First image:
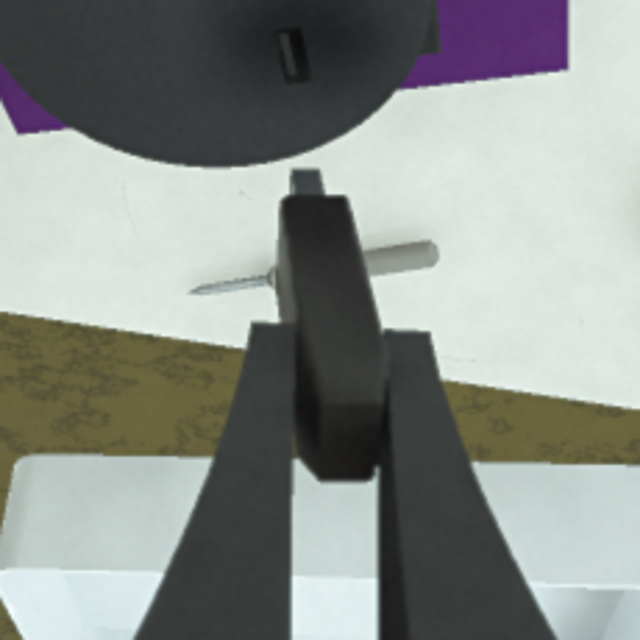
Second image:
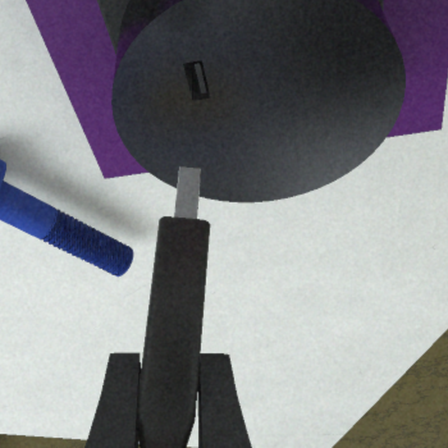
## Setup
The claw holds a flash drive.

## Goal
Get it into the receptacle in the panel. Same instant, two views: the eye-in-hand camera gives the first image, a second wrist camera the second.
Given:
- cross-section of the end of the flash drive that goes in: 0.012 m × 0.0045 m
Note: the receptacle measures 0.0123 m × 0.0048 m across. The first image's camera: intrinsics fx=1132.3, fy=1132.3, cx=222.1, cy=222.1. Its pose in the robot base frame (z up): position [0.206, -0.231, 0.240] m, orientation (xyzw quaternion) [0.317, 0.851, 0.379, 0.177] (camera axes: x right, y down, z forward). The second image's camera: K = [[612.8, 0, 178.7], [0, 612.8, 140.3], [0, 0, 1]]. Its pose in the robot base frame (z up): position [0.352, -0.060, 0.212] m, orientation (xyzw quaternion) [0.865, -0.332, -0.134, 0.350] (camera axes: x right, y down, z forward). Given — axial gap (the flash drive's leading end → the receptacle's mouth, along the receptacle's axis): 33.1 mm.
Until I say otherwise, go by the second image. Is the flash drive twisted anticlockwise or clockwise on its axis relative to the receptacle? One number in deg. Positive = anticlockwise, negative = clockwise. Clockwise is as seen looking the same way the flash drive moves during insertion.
-12.9
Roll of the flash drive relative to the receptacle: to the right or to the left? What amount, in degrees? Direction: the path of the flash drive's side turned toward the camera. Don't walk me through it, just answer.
12.9° right
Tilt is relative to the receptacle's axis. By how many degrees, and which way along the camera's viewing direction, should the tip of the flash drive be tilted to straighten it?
17.1° away from the camera
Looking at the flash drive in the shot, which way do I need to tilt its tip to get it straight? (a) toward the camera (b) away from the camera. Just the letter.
b
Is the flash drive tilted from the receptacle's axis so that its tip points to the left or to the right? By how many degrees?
6.2° right
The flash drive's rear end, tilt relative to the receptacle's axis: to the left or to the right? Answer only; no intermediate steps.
Left
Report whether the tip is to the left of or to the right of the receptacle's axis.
Left
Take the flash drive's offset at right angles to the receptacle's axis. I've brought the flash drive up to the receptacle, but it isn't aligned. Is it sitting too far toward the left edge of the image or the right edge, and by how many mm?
The left edge, 2.2 mm
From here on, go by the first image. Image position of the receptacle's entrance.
(293, 56)
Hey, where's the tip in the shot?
(303, 201)
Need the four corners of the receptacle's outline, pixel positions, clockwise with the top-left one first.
(272, 31), (301, 27), (312, 81), (285, 84)
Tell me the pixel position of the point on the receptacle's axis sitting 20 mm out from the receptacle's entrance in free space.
(290, 139)
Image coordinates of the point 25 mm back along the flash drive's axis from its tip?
(321, 298)
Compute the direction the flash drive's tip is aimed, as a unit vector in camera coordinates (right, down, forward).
[-0.04, -0.53, 0.85]
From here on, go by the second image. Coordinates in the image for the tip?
(189, 179)
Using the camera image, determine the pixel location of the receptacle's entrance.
(197, 81)
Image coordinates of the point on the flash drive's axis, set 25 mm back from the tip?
(178, 296)
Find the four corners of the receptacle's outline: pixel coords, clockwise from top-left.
(182, 63), (202, 60), (210, 98), (192, 101)
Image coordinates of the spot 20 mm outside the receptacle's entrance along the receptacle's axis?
(199, 136)
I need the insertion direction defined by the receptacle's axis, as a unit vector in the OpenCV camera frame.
[0.00, -0.70, 0.72]
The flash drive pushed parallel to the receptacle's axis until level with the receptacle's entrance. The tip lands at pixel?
(188, 81)
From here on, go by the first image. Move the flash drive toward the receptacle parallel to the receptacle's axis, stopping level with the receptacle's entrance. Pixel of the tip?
(306, 57)
